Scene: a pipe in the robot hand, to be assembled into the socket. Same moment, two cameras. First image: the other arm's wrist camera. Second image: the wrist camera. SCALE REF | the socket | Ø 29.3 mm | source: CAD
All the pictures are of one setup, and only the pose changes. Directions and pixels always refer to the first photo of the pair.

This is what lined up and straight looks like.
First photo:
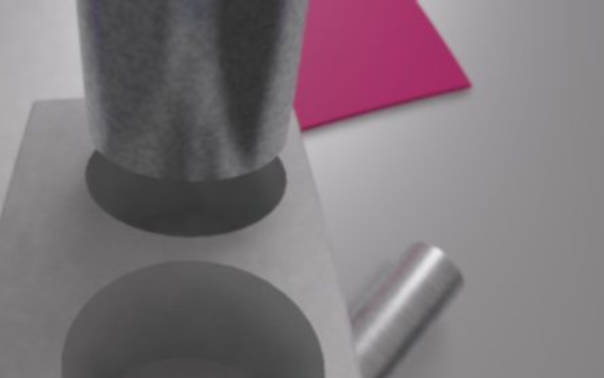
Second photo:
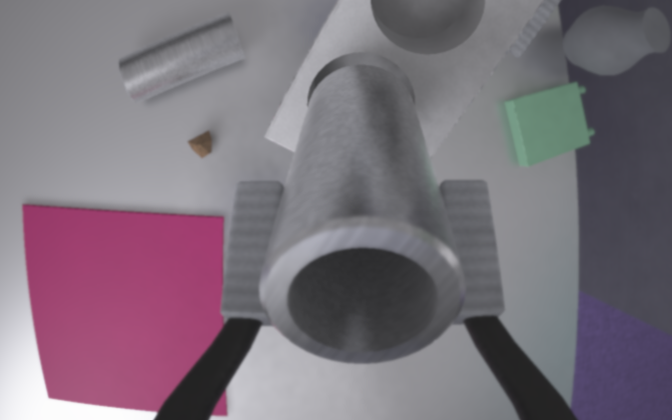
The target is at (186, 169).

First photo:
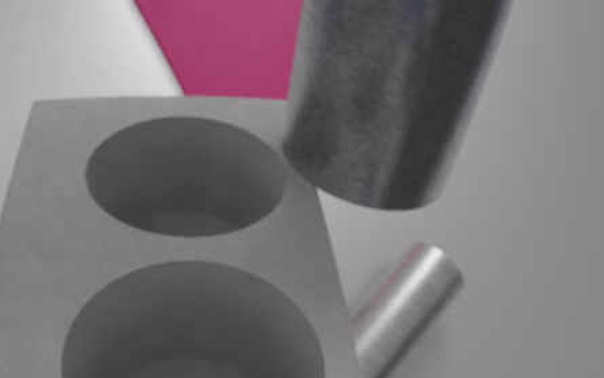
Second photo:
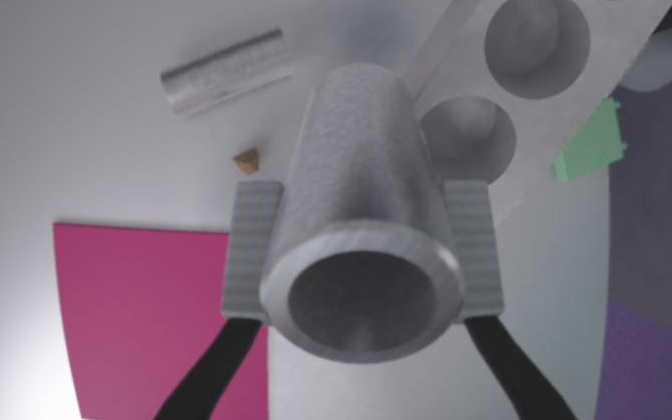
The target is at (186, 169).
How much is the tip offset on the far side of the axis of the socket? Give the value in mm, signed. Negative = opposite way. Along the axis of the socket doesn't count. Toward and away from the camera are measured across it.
12.4
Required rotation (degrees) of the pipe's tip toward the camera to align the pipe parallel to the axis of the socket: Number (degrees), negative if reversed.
0
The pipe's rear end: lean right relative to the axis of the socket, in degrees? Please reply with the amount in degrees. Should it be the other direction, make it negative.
0
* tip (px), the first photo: (365, 154)

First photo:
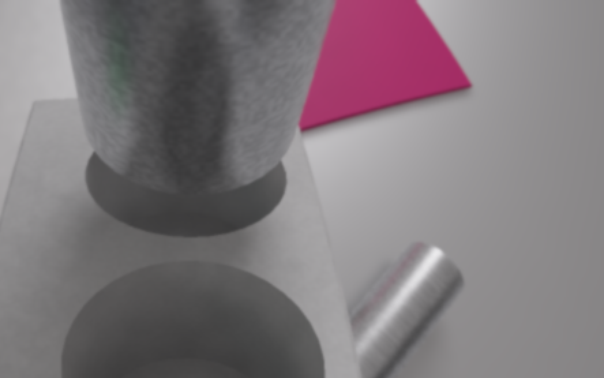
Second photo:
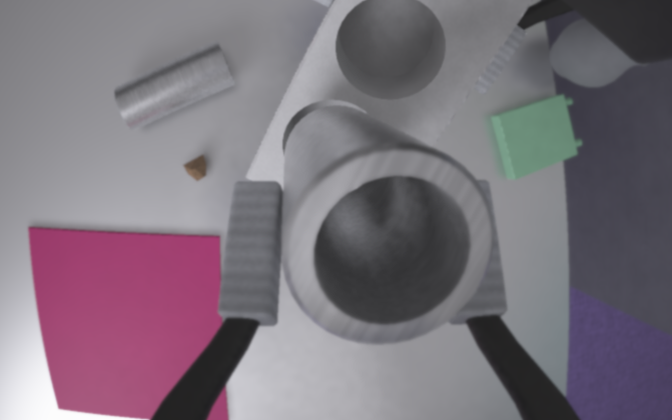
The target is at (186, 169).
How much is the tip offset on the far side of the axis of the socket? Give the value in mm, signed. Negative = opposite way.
-4.1
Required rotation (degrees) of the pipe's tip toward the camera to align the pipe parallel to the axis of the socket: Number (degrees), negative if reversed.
19
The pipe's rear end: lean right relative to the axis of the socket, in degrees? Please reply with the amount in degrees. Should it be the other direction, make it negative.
1
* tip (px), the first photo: (189, 105)

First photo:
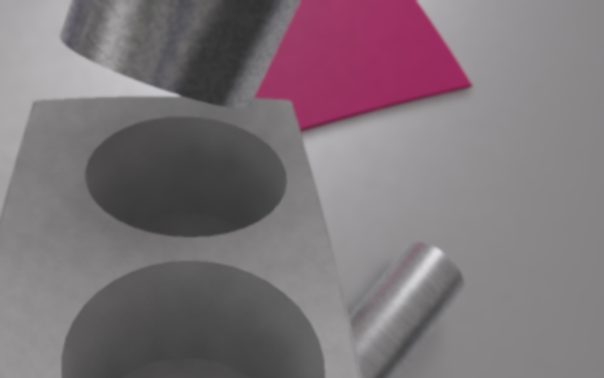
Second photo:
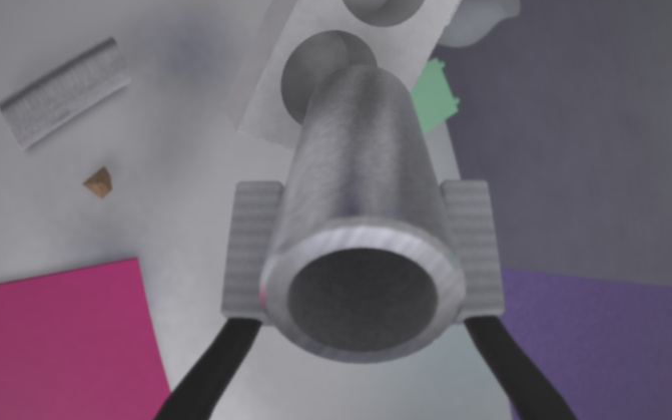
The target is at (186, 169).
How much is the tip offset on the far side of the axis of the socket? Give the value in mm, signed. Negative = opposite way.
3.8
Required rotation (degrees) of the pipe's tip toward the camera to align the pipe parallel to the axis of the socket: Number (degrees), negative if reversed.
-16
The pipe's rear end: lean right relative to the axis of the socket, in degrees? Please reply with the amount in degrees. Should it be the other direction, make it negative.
20
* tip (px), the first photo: (157, 64)

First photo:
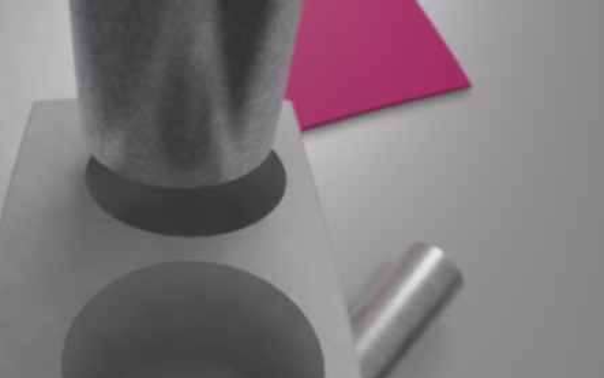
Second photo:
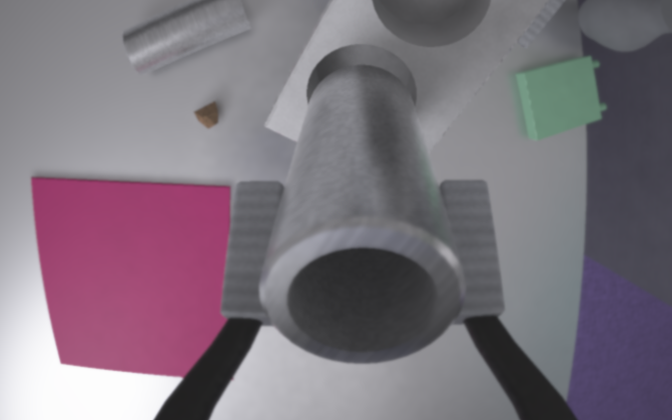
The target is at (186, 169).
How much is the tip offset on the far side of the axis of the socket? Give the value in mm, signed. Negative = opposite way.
1.7
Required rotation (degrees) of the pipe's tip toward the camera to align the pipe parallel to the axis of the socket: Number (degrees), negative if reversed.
6
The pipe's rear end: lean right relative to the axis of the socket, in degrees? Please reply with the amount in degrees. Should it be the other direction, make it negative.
2
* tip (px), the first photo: (178, 120)
